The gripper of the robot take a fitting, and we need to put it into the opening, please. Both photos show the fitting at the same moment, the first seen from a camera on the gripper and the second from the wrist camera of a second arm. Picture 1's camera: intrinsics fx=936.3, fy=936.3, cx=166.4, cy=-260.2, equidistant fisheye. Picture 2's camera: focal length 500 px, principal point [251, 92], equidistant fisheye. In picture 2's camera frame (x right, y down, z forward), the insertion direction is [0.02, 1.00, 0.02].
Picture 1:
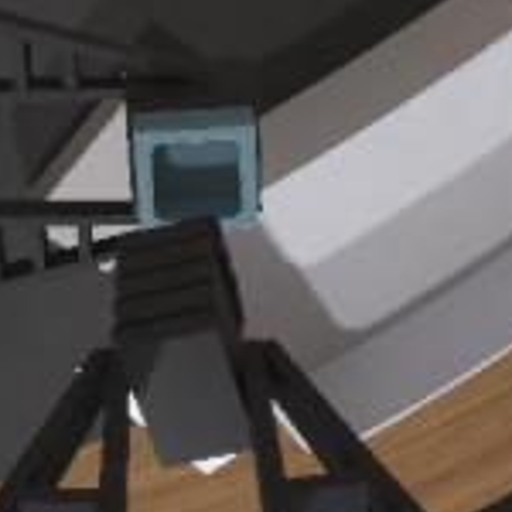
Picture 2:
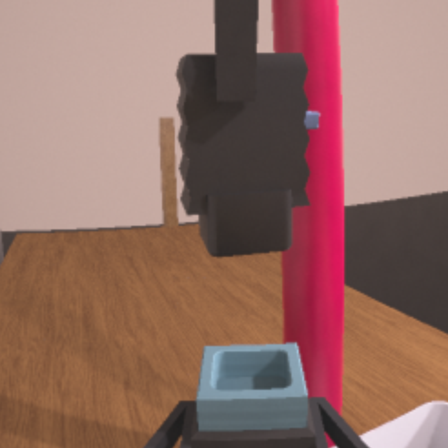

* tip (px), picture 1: [179, 263]
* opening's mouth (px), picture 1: [197, 181]
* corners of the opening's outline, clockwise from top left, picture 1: [150, 144], [240, 139], [242, 216], [154, 221]
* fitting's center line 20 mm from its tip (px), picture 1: [185, 346]
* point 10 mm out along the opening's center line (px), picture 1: [200, 209]
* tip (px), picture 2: [243, 242]
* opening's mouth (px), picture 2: [251, 368]
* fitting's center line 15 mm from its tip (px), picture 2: [241, 153]
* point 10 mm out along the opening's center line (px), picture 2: [249, 324]
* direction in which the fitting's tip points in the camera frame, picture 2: [0.03, 1.00, 0.02]
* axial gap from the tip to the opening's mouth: 27.4 mm
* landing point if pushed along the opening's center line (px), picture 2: [248, 378]
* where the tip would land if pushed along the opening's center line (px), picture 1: [175, 179]
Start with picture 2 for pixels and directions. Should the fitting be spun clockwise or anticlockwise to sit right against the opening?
clockwise
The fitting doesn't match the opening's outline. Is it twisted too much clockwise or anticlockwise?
anticlockwise
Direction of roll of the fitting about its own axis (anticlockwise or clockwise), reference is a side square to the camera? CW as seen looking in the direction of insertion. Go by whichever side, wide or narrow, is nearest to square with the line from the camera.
anticlockwise
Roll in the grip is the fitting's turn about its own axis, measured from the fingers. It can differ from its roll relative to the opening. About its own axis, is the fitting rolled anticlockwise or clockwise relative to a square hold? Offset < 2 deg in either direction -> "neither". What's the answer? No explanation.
anticlockwise
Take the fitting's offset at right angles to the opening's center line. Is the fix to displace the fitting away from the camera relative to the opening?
Yes
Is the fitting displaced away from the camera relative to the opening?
No
